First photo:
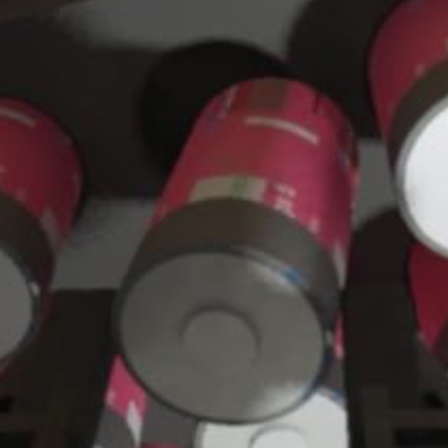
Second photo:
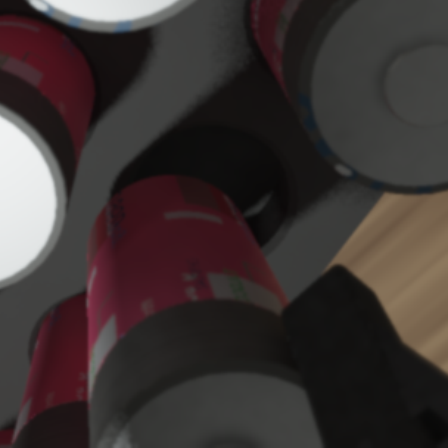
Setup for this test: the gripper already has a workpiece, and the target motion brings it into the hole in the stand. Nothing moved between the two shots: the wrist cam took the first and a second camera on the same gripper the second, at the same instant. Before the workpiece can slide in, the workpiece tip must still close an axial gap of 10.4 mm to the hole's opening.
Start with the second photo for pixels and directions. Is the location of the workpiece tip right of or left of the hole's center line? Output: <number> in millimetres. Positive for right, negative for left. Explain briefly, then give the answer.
Tip at (168, 251), hole at (210, 200)
Gap along the axis ≈ 10.4 mm
Pushed straight in, it lands at (167, 225)
Its miss has a component of 45.5 px left
Scale that way ≈ 4.67 px/mm
Offset = 45.5 / 4.67 = 9.7 mm
=> -9.7
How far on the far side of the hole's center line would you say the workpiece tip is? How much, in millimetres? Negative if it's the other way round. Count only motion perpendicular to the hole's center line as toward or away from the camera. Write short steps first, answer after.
The second photo: tip at (168, 251), hole at (210, 200)
The first photo: tip at (275, 158), hole at (221, 124)
Let g be the gap along the axis, d the offset away from the second photo's camera, and s the offset to the right in the second photo
s ≈ -9.7 mm
In the second photo it looks 8.8 mm out along the axis: 0.47 g + 0.88 d + 0.06 s = 8.8
In the first photo it looks 5.4 mm out along the axis: 0.41 g - 0.75 d - 0.51 s = 5.4
Solving: g = 10.4 mm, d = 5.1 mm
=> +5.1
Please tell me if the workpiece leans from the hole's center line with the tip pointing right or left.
Left
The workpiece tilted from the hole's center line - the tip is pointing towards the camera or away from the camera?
Away
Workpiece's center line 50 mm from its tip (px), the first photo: (233, 299)
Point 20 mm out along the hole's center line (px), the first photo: (217, 169)
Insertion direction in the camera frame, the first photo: [-0.03, -0.57, 0.82]
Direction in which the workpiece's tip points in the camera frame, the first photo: [0.11, -0.57, 0.82]
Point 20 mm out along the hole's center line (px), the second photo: (218, 251)
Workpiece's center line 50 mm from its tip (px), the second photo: (212, 419)
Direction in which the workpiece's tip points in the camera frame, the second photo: [-0.03, -0.23, 0.97]
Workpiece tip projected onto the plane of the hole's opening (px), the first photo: (274, 135)
